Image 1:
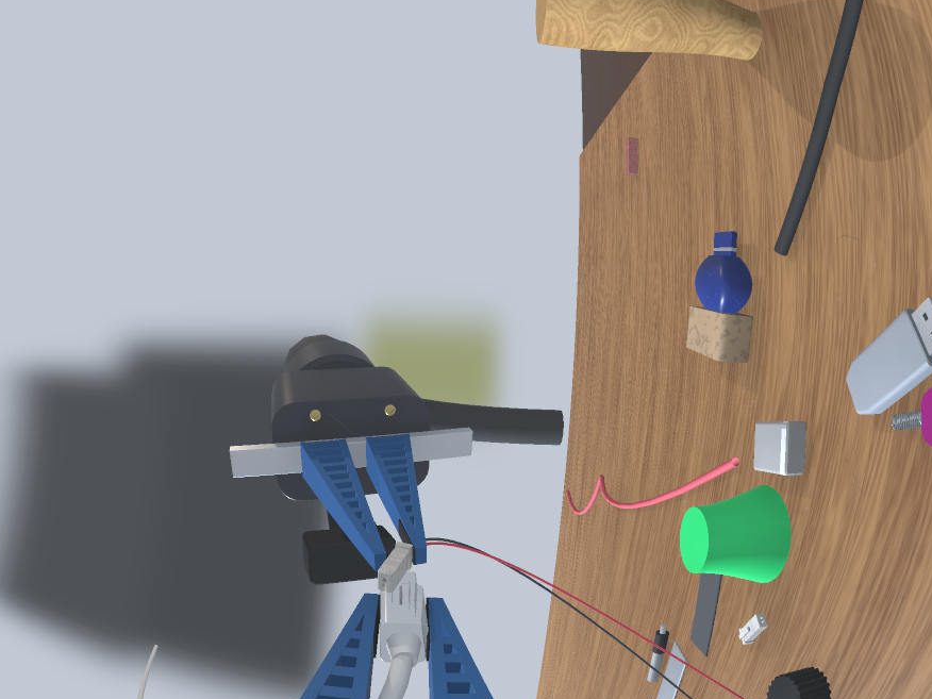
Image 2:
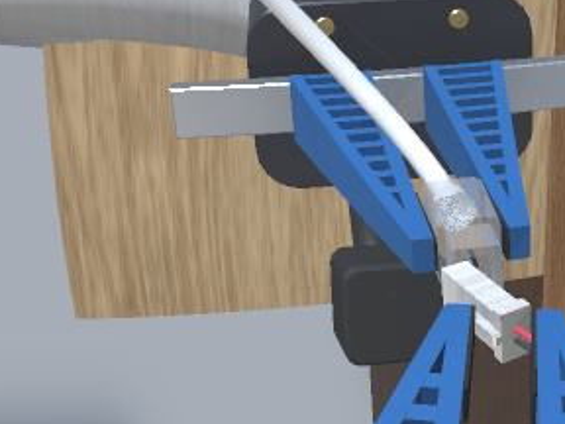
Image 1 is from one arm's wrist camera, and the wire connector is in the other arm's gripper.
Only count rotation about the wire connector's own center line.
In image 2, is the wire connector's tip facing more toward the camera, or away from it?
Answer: away
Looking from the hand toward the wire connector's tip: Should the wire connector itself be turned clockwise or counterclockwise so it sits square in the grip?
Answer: clockwise
